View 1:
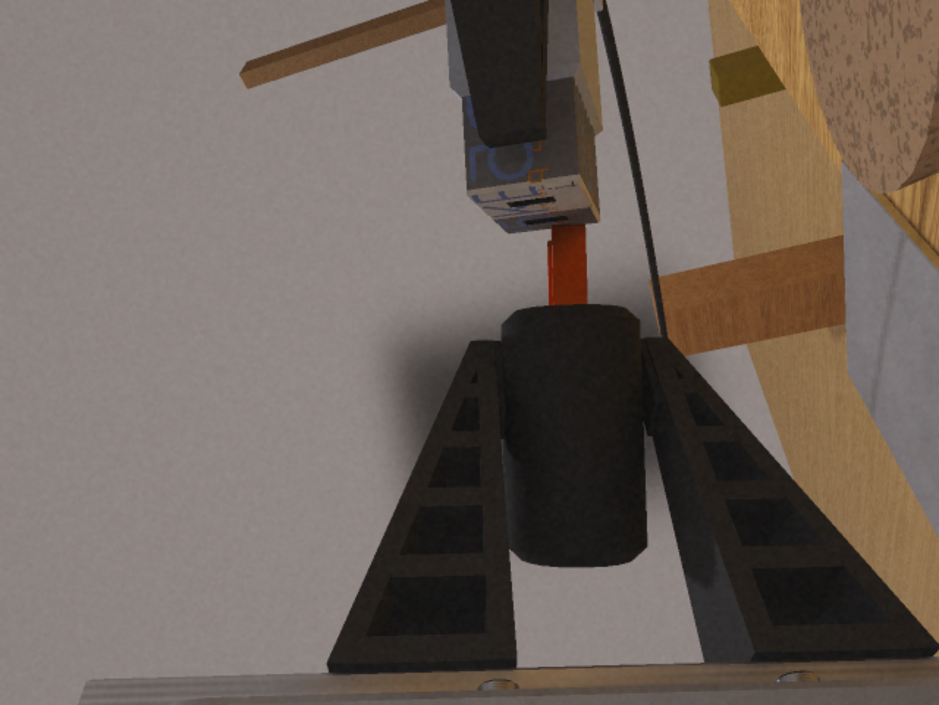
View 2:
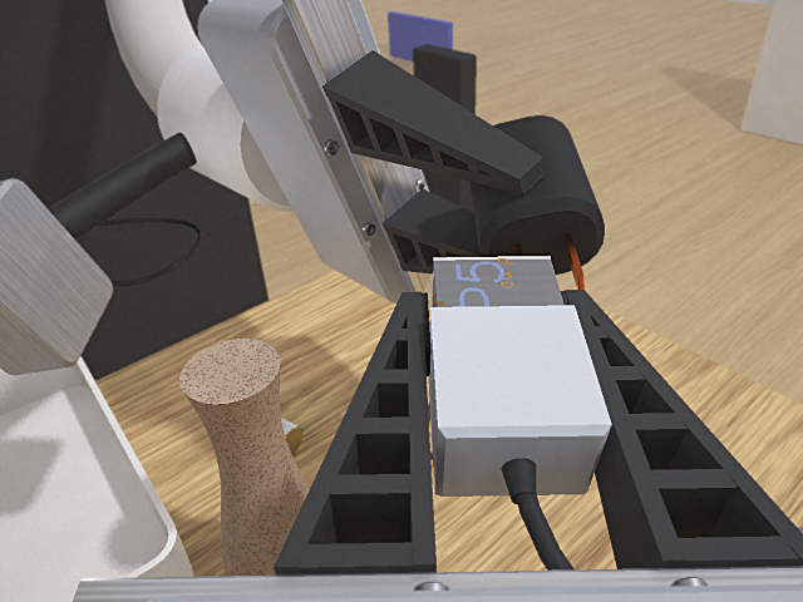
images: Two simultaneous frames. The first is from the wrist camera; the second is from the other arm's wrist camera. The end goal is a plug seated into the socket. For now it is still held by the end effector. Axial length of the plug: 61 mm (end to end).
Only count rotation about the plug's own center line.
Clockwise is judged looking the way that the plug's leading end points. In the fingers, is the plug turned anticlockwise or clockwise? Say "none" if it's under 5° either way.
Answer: none

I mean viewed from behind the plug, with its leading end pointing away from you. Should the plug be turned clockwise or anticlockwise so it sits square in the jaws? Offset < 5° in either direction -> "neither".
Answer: neither

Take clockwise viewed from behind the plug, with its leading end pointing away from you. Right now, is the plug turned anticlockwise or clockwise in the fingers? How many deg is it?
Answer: Anticlockwise, 3.2°

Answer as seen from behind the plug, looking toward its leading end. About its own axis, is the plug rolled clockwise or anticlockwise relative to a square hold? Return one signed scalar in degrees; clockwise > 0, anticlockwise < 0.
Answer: -3.2
